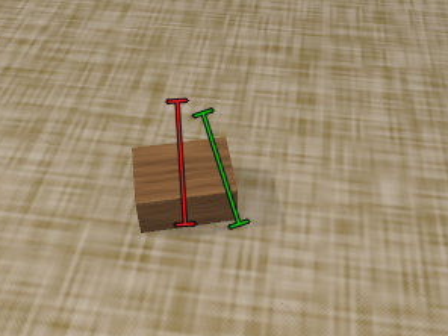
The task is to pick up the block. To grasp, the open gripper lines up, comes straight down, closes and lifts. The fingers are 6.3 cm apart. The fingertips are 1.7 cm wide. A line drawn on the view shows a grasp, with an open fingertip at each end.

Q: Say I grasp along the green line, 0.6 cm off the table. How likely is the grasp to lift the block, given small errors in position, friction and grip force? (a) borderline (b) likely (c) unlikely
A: b
